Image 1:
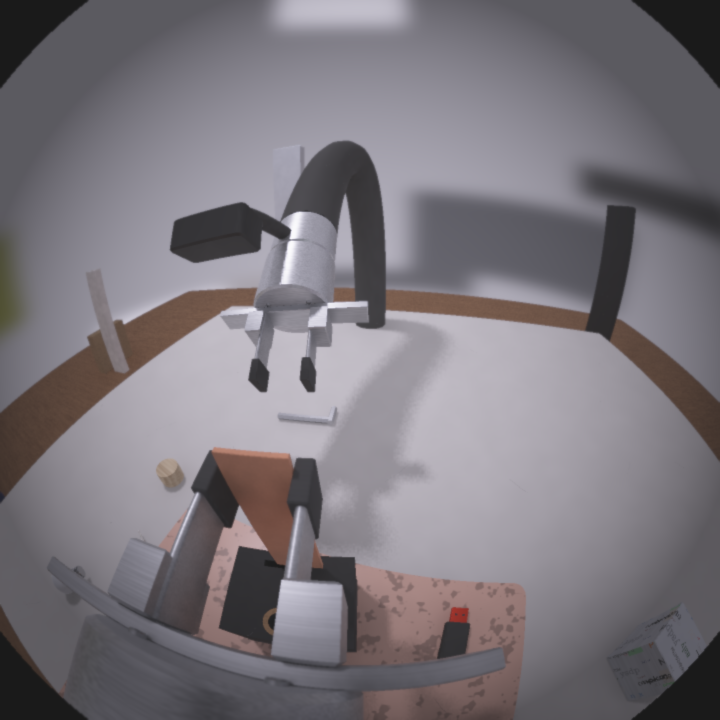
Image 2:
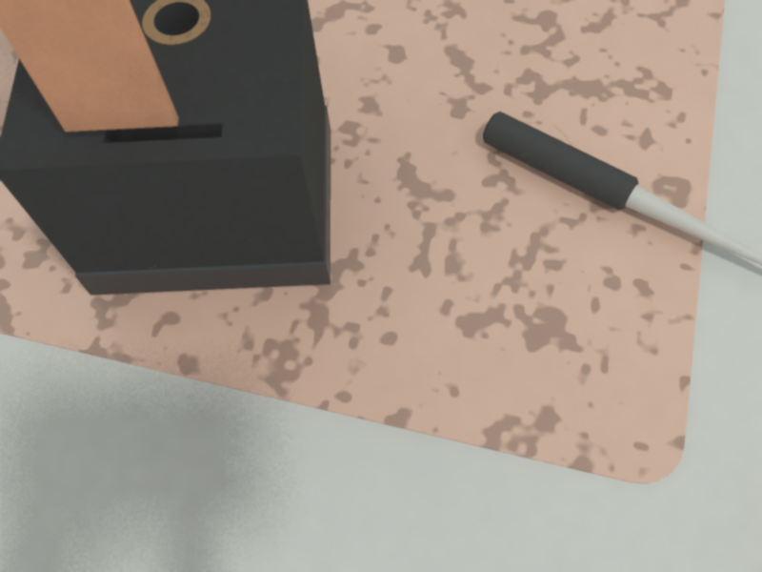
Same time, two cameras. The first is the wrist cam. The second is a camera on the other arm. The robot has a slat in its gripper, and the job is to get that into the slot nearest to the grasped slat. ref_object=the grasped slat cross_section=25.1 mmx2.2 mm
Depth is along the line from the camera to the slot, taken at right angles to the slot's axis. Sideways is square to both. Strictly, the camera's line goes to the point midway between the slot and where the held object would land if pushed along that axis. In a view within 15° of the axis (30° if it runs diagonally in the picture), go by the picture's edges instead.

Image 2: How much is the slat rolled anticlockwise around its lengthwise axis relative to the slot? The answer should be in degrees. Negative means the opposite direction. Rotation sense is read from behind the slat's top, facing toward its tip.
0
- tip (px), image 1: [300, 564]
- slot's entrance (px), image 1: [287, 565]
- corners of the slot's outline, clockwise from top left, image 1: [265, 559], [311, 564], [310, 571], [263, 565]
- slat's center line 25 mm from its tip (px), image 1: [291, 548]
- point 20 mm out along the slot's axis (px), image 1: [278, 552]
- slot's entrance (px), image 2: [162, 132]
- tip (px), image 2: [122, 125]
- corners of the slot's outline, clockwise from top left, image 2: [105, 128], [221, 122], [220, 136], [103, 142]
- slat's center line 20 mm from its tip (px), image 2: [89, 61]
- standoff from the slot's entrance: 3.5 mm
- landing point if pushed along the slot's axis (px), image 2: [127, 134]
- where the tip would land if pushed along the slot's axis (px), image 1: [301, 566]
